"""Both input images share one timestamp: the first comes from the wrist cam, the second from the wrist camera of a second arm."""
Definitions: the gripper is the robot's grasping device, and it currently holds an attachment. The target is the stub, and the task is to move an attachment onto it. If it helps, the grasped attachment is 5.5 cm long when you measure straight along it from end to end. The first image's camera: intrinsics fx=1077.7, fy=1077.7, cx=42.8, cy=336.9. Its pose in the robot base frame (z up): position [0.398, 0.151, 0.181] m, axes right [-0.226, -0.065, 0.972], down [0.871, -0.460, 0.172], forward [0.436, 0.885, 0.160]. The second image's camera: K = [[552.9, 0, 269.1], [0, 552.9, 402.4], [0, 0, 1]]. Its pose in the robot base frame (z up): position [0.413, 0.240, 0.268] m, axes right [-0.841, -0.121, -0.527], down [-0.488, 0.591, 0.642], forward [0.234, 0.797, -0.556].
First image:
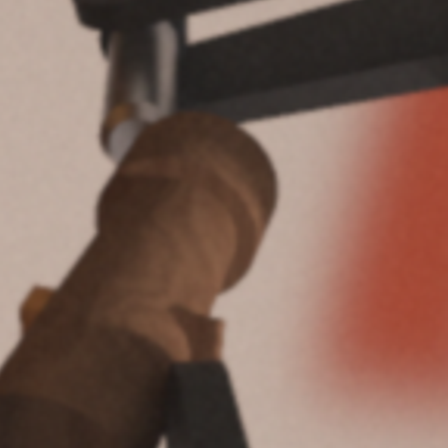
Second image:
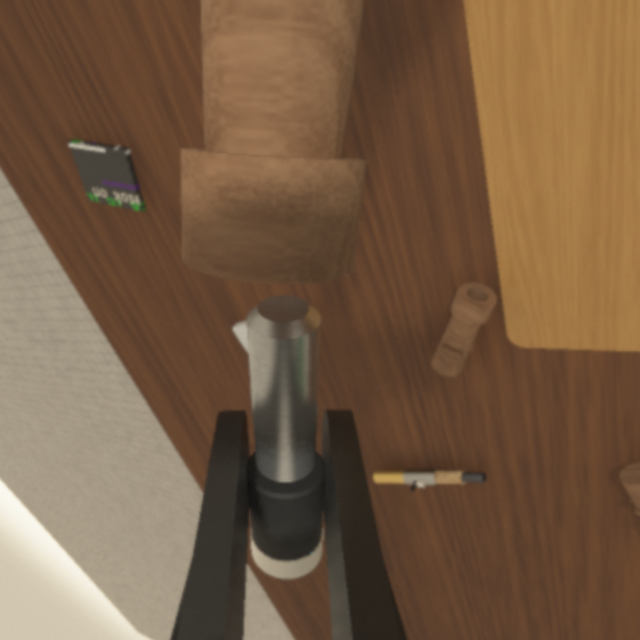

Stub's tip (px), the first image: (137, 143)
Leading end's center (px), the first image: (200, 183)
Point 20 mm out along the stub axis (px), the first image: (132, 222)
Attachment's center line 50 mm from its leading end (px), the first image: (63, 437)
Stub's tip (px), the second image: (283, 308)
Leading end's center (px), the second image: (268, 264)
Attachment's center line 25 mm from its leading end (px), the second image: (281, 16)
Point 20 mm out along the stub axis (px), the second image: (281, 166)
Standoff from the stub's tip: 11.2 mm
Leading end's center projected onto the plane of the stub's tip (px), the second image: (270, 341)
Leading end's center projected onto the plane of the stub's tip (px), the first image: (199, 140)
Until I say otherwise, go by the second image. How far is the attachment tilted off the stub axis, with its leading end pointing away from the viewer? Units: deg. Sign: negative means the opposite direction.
-15
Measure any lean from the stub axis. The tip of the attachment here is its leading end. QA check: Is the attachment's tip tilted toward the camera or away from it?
The tip is tilted 15° toward the camera.
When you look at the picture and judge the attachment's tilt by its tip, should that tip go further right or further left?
The tip should go further right.
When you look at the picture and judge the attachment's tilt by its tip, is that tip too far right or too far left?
The tip is too far left.
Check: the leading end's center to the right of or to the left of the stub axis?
Left
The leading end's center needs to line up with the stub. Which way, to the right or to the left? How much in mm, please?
Right, 1.9 mm
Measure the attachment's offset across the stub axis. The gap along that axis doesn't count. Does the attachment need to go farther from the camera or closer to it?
Farther from the camera, by 8.4 mm.
